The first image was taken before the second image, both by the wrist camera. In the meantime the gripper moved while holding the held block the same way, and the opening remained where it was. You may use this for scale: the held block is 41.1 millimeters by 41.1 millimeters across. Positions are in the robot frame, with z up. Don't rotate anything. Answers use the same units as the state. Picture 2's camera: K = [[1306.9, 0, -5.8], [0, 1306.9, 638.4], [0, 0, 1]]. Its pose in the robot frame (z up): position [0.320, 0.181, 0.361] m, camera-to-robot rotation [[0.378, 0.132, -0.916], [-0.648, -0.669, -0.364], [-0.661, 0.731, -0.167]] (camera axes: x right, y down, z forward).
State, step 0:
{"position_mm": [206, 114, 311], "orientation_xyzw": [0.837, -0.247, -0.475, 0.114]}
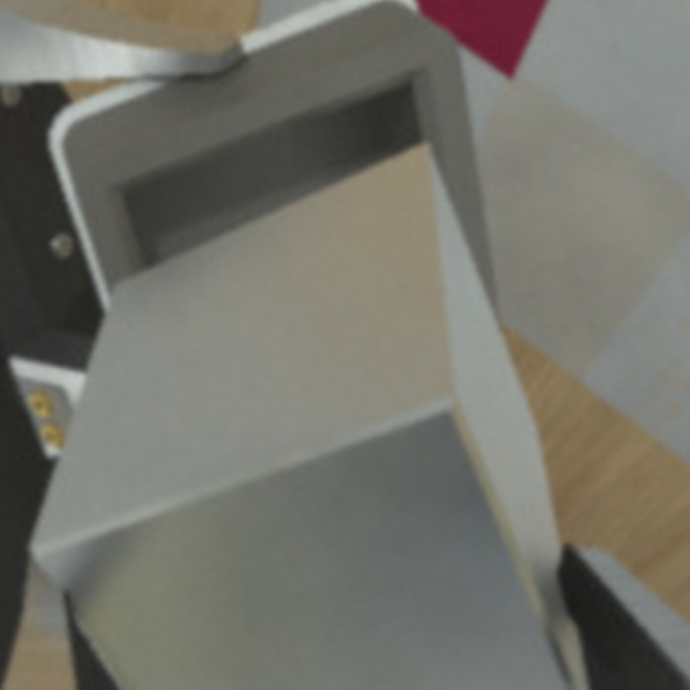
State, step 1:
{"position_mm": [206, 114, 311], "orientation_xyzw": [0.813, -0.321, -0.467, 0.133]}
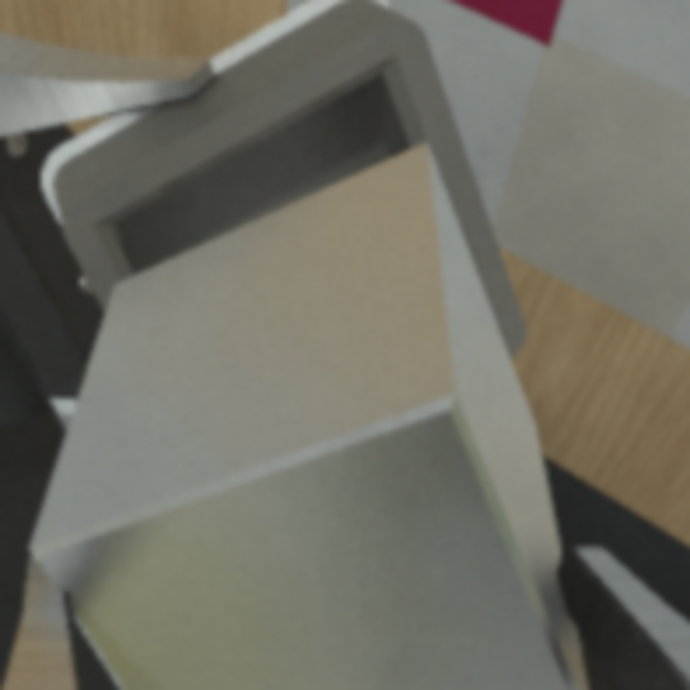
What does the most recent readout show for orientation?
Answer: [0.813, -0.321, -0.467, 0.133]
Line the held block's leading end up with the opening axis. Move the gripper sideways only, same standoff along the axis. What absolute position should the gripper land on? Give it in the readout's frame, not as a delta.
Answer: [207, 113, 309]
